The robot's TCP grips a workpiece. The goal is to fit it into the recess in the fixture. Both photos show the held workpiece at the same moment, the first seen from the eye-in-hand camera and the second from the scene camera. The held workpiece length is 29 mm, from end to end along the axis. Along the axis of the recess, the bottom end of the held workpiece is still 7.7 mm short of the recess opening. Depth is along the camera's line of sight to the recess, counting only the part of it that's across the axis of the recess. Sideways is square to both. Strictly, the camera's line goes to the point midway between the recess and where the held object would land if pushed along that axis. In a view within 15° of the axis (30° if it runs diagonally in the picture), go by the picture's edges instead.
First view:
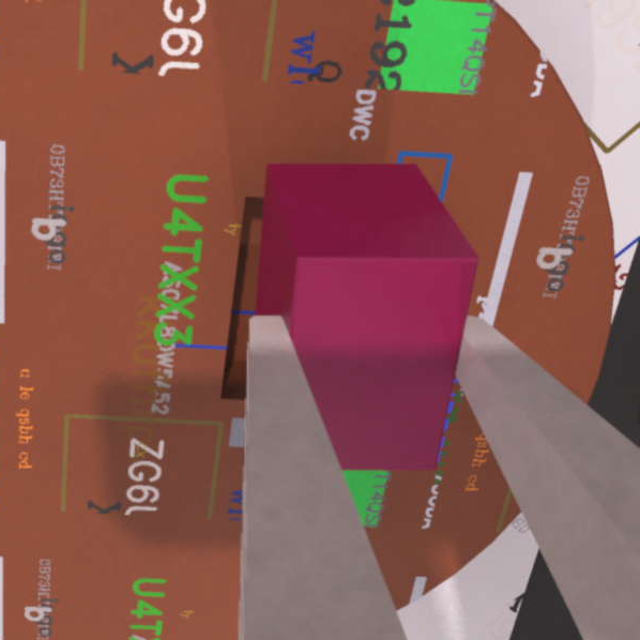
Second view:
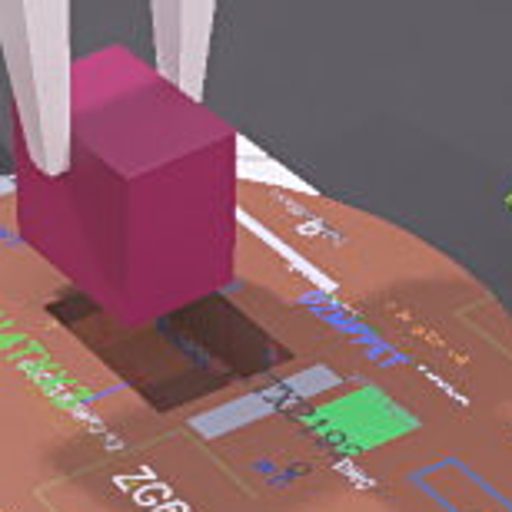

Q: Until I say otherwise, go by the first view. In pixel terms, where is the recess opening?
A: [312, 307]
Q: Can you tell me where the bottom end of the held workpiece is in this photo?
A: [329, 261]
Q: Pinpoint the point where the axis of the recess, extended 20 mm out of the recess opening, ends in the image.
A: [336, 370]
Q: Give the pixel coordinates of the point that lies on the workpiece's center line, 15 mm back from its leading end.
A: [348, 313]
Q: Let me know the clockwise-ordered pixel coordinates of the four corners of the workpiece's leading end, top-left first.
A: [266, 162], [415, 162], [385, 350], [251, 350]
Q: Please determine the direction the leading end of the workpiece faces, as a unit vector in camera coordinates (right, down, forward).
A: [0.00, -0.51, 0.86]
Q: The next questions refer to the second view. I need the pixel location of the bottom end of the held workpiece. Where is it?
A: [124, 260]
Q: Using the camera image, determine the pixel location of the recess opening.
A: [167, 331]
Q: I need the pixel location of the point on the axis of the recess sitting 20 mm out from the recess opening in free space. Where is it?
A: [163, 226]
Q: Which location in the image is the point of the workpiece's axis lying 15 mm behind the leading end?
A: [123, 184]
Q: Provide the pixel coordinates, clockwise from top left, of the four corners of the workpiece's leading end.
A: [18, 237], [120, 193], [234, 283], [128, 331]
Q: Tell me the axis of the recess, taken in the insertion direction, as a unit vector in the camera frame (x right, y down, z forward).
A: [0.06, 0.75, 0.65]
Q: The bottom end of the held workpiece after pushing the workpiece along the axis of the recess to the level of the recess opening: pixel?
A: [126, 299]
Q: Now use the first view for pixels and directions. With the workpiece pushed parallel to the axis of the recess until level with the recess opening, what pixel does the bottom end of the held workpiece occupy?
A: [320, 241]
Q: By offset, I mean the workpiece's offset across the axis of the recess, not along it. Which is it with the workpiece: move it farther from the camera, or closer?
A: Move it farther from the camera, 10.2 mm.
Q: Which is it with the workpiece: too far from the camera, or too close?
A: Too close to the camera, 10.2 mm.
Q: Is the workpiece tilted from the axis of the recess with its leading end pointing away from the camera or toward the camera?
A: toward
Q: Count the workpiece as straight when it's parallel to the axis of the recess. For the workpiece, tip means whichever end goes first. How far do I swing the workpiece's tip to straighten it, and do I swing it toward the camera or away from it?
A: 3.0°, away from the camera
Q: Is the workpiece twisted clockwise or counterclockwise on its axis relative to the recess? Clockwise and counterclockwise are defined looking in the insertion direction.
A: counterclockwise
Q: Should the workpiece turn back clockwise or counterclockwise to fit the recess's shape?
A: clockwise
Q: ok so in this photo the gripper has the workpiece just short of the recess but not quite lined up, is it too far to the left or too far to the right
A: too far to the right
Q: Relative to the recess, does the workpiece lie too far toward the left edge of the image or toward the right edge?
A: It lies too far toward the right edge.
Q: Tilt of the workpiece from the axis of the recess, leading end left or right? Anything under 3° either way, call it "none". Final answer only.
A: none
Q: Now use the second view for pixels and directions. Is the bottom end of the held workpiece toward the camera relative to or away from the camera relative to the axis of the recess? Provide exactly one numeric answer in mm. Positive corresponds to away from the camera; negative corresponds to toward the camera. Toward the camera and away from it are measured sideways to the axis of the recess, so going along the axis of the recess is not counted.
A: 9.5
